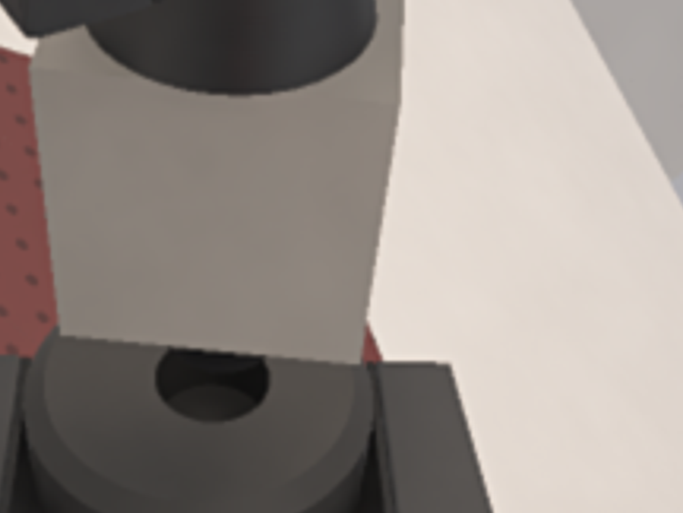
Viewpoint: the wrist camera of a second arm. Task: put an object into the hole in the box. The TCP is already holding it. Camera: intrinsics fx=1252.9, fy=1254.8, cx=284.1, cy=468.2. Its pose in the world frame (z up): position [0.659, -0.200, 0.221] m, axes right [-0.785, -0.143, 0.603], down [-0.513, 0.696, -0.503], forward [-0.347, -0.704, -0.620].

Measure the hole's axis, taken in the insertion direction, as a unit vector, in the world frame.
[-0.54, -0.12, -0.83]
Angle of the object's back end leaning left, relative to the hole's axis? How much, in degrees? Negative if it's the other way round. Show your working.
Tip at (221, 330)
20 mm back along its center line: (227, 115)
If it were straight, that would be at (227, 115)
The difference has a component of 0.0 px left
At about 15.43 px/mm, that's 0.0 / 15.43 = 0.0 mm
Its back end leans asin(0.0 / 20) = 0° that way
Answer: 0
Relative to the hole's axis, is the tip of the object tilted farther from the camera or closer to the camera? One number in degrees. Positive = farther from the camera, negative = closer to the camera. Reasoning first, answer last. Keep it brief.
If it were straight, the object would be seen about 44° from end-on
It's seen about 44° from end-on
Its back end leans 44 - 44 = 0°
Answer: 0
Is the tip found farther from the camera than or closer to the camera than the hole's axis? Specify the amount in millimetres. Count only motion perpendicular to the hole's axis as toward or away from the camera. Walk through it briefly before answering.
Tip at (221, 330), hole at (212, 378)
Gap along the axis ≈ 7.9 mm
Pushed straight in, it lands at (219, 398)
Its miss has a component of 19.8 px closer to the camera
Scale that way ≈ 9.07 px/mm
Offset = 19.8 / 9.07 = 2.2 mm
Answer: 2.2 mm closer
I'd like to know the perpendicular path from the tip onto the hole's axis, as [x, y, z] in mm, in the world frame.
[0.9, -2.0, -0.3]
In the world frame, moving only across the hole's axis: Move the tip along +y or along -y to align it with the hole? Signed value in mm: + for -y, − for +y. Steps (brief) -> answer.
Move right ≈ -0.6 mm, along [-0.82, -0.17, 0.55]
Move farther from the camera ≈ 2.2 mm, along [0.21, -0.98, 0.01]
y: -0.6 × -0.17 + 2.2 × -0.98 = -2.1 mm
Answer: 2.1
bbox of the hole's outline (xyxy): [154, 336, 270, 422]
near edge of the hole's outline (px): (211, 422)
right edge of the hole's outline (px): (270, 379)
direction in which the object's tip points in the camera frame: [-0.06, 0.61, 0.79]
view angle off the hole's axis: 42°
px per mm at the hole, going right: 12.0
